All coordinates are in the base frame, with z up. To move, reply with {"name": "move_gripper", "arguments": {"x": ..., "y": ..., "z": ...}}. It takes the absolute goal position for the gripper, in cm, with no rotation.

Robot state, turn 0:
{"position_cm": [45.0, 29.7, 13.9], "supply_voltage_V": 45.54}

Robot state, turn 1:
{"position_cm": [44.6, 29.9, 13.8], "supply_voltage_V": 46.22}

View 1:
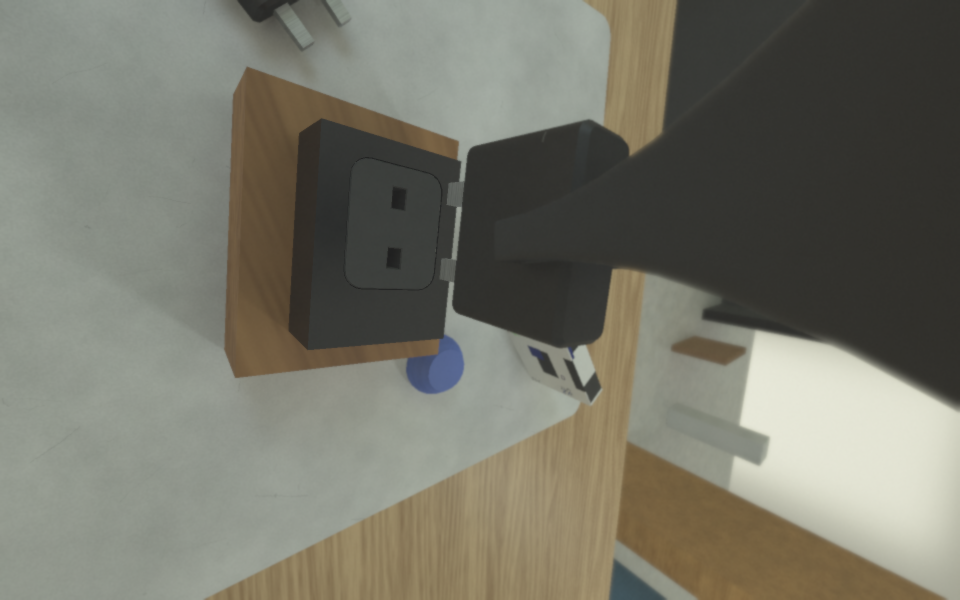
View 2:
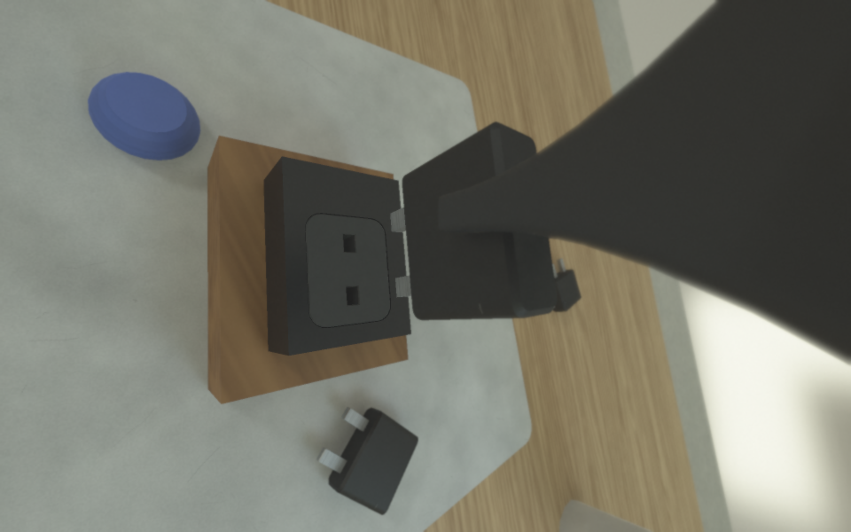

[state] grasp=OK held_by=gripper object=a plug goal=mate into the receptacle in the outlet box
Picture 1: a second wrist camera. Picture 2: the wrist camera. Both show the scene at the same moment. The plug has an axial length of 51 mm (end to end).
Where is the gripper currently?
[44.6, 29.9, 13.8]
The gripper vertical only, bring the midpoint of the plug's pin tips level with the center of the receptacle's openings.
{"name": "move_gripper", "arguments": {"x": 44.6, "y": 29.9, "z": 10.4}}
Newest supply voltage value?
46.22 V
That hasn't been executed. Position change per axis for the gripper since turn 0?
[-0.4, 0.2, -0.1]
